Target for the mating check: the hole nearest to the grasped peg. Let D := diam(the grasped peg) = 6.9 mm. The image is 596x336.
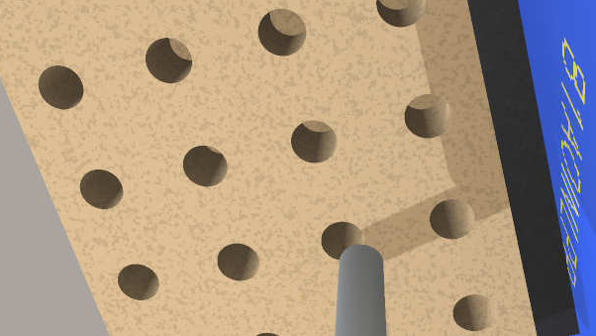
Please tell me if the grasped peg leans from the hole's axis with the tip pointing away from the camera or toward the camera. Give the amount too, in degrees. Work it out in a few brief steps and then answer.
If it were straight, the grasped peg would be seen about 34° from end-on
It's seen about 36° from end-on
Its tail end leans 36 - 34 = 2° away from the camera, so its tip points toward the camera
So: toward, 2 deg
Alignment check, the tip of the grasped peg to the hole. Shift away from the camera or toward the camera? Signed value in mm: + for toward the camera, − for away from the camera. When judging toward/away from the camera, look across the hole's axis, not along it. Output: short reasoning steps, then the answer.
Tip at x=361, y=263, hole at x=343, y=241
Gap along the axis ≈ 3.3 mm
Pushed straight in, it lands at x=361, y=251
Its miss has a component of 9.1 px away from the camera
Scale that way ≈ 5.44 px/mm
Offset = 9.1 / 5.44 = 1.7 mm
So: +1.7
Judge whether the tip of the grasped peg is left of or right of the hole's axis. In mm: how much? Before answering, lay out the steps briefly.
Tip at x=361, y=263, hole at x=343, y=241
Gap along the axis ≈ 3.3 mm
Pushed straight in, it lands at x=361, y=251
Its miss has a component of 18.7 px right
Scale that way ≈ 6.21 px/mm
Offset = 18.7 / 6.21 = 3.0 mm
So: right, 3.0 mm
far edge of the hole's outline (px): x=342, y=260
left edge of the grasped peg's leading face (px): x=339, y=262
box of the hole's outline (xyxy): [321, 221, 364, 260]
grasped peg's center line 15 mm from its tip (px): x=360, y=332
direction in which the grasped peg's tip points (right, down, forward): [0.06, -0.34, 0.94]
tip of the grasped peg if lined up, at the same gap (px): x=342, y=252
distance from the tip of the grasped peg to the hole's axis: 3.4 mm
